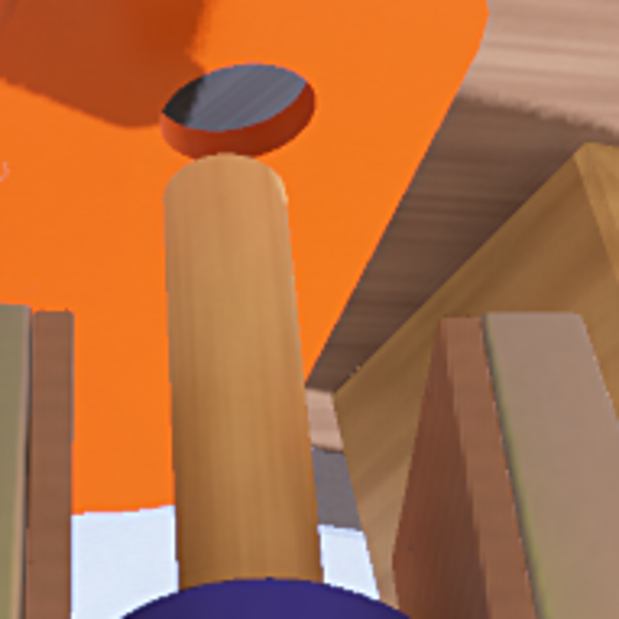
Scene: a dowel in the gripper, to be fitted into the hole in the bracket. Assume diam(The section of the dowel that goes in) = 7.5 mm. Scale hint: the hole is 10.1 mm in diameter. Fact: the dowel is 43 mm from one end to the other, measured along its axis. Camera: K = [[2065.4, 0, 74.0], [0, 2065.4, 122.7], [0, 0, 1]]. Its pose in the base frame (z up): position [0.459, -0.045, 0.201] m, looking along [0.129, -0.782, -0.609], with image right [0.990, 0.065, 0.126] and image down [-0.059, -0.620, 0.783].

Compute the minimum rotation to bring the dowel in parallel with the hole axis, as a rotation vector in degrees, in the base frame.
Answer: [10, 8, 0]
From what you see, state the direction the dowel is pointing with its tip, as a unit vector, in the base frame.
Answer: [0.14, -0.17, -0.97]
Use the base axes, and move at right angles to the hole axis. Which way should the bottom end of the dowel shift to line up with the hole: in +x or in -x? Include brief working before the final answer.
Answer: Move right ≈ 1.9 mm, along [0.97, 0.25, 0.00]
Move away from the camera ≈ 1.2 mm, along [0.25, -0.97, 0.00]
x: 1.9 × 0.97 + 1.2 × 0.25 = 2.1 mm
Answer: +x
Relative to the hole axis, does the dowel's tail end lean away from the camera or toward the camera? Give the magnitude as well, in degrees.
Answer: 12° toward
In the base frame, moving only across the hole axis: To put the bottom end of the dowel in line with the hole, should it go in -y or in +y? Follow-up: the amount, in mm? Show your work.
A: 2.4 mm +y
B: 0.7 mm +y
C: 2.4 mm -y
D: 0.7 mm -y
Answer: Move right ≈ 1.9 mm, along [0.97, 0.25, 0.00]
Move away from the camera ≈ 1.2 mm, along [0.25, -0.97, 0.00]
y: 1.9 × 0.25 + 1.2 × -0.97 = -0.7 mm
Answer: D
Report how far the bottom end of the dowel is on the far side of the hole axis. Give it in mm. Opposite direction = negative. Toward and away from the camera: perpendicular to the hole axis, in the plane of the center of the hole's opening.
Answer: -1.2
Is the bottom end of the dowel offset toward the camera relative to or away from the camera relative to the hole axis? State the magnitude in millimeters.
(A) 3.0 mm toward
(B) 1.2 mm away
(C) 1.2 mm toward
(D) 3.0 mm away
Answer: C
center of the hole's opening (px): x=238, y=114
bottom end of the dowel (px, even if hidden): x=223, y=193
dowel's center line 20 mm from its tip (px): x=241, y=446
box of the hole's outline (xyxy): [160, 63, 315, 162]
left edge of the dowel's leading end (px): x=172, y=200
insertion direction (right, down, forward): [-0.13, -0.78, 0.61]
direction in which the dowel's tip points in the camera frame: [0.01, -0.66, 0.75]
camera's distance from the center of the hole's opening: 13.2 cm
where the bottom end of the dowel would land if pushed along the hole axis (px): x=206, y=110
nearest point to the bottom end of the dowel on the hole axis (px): x=256, y=196
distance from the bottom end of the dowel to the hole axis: 2.2 mm
